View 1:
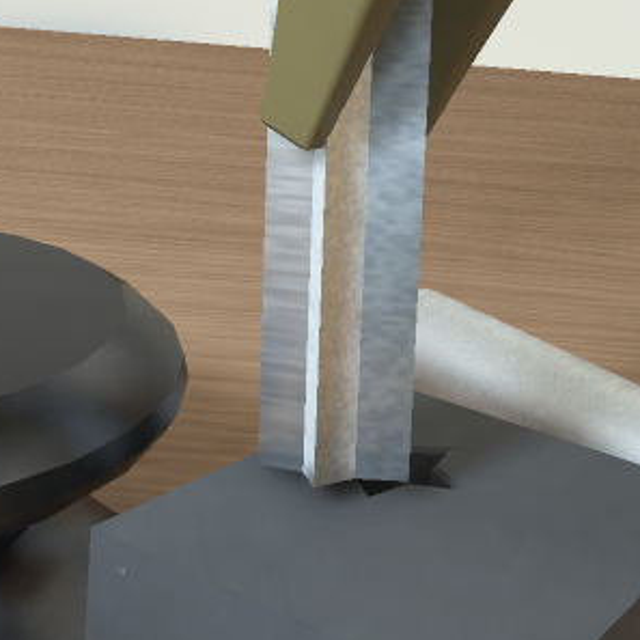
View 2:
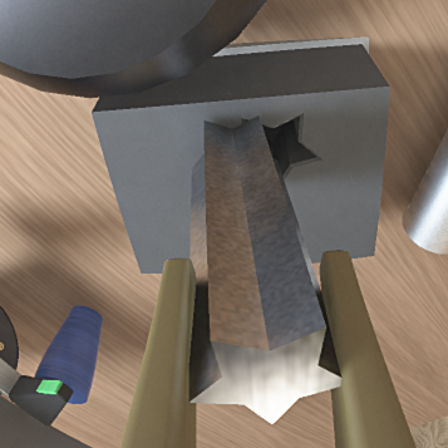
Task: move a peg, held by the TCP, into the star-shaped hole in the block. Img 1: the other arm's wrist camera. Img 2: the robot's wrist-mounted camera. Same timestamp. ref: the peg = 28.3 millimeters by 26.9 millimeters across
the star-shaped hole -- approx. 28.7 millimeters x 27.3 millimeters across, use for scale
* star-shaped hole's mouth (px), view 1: (389, 462)
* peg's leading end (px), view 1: (340, 466)
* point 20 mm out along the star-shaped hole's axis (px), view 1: (402, 364)
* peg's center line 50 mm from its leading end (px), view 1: (351, 190)
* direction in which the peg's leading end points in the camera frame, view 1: [-0.05, 0.98, 0.17]
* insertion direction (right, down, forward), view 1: [-0.13, 0.94, 0.31]
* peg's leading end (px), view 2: (233, 152)
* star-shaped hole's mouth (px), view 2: (274, 151)
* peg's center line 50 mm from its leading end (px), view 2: (248, 244)
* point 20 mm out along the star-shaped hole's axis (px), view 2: (279, 188)
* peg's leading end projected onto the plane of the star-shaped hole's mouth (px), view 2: (233, 147)
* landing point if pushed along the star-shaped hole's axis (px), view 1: (338, 478)
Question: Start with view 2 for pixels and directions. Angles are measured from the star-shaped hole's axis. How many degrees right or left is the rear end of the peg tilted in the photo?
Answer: 4.6° right.
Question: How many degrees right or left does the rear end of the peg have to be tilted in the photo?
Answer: 4.6° left.
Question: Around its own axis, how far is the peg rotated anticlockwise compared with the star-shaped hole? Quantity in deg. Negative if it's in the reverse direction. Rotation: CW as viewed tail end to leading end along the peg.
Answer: -2.2
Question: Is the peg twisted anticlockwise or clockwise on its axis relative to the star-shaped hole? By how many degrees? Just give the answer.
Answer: clockwise, 2.2°
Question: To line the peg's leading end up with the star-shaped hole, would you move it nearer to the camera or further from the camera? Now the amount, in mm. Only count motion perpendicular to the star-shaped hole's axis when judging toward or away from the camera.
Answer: further, 2 mm
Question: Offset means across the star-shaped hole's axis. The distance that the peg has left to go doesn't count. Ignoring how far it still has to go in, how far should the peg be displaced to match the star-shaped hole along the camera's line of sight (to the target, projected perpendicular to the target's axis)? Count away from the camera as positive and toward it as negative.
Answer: +2 mm
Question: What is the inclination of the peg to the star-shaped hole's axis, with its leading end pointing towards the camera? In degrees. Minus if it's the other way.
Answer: -8.1
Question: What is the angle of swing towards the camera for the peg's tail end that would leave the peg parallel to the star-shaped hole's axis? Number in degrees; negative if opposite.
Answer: -8.1
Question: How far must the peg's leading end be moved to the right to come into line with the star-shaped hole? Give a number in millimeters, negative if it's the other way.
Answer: 13
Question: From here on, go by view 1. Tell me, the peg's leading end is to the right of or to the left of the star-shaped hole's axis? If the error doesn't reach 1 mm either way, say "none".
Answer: left
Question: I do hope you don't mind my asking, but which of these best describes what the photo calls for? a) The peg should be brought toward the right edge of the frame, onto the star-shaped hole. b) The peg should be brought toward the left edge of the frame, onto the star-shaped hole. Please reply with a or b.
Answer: a
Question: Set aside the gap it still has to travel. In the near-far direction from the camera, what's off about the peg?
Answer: It's too near the camera.
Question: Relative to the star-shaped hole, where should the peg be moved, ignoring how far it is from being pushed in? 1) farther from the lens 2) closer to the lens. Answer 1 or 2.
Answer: 1
